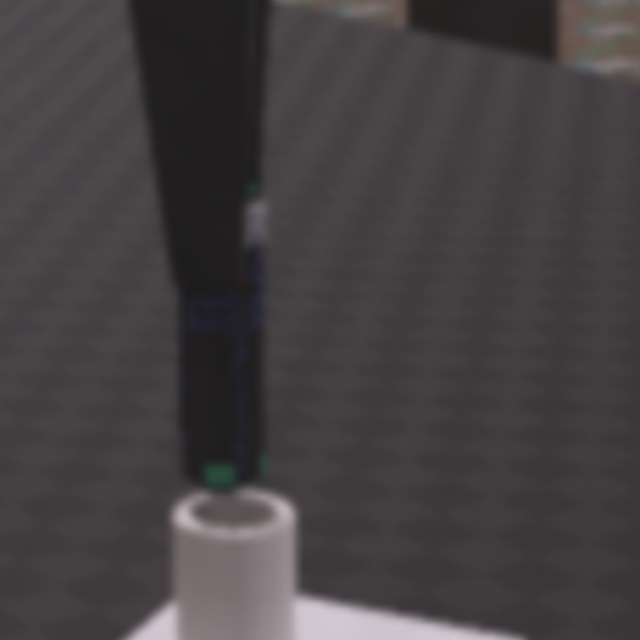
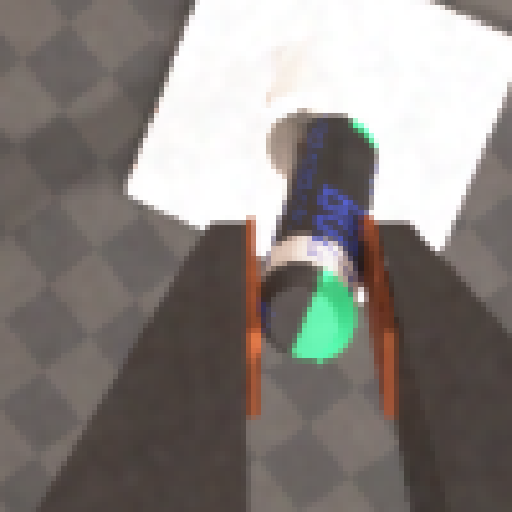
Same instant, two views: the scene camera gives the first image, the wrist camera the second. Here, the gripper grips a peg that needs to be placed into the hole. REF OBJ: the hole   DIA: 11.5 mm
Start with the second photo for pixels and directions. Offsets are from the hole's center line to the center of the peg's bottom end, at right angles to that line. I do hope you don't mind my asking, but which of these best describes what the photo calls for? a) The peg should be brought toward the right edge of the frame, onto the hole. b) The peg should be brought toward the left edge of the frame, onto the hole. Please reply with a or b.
b
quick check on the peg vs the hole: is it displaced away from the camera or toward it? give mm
toward the camera, 2.8 mm
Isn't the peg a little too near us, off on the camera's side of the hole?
Yes
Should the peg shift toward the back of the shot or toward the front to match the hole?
Toward the back
